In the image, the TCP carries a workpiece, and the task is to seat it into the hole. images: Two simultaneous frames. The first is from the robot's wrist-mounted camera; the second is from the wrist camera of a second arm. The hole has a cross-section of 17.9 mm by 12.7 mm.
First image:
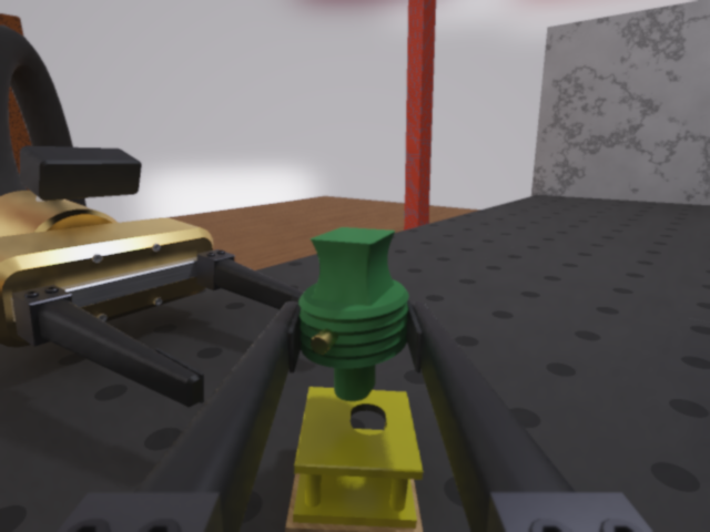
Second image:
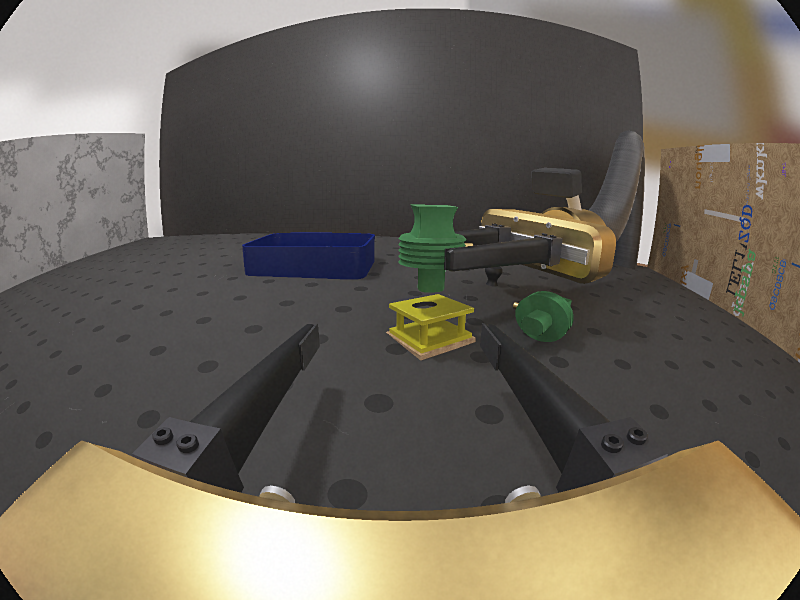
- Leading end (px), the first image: (355, 388)
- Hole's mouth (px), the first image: (368, 418)
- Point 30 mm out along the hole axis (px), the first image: (374, 339)
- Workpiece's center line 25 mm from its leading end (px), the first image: (355, 319)
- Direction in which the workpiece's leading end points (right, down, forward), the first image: [0.00, 0.97, 0.24]
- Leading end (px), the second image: (431, 289)
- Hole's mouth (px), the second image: (424, 304)
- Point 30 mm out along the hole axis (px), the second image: (425, 260)
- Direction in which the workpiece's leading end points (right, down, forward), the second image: [0.00, 0.93, 0.36]
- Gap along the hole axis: 0.012 m
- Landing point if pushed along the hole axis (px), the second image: (430, 306)
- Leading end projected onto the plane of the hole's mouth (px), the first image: (353, 418)
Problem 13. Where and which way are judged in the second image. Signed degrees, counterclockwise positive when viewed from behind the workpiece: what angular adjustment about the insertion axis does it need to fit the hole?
+21
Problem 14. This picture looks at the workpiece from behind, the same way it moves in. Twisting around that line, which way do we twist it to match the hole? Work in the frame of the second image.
Counterclockwise.
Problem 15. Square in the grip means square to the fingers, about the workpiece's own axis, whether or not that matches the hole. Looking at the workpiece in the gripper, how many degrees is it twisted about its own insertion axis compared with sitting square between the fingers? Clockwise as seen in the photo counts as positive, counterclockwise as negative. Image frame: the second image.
21°
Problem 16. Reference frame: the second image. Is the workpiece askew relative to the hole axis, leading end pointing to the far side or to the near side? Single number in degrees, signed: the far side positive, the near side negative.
4
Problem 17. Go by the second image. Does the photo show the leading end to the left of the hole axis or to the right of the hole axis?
Right
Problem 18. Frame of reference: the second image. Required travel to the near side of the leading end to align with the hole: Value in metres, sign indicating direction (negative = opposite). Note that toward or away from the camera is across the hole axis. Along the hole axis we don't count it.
-0.004
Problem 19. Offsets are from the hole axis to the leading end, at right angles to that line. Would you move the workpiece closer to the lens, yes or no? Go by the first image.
No
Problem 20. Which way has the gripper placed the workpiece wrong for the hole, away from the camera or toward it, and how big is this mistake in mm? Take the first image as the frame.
Toward the camera, 1 mm.
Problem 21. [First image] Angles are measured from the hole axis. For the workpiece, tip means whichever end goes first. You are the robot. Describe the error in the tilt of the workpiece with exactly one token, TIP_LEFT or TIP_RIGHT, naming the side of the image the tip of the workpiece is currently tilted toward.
TIP_RIGHT
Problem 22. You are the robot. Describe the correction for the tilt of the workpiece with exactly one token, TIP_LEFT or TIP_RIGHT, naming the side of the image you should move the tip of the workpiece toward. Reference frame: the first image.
TIP_LEFT
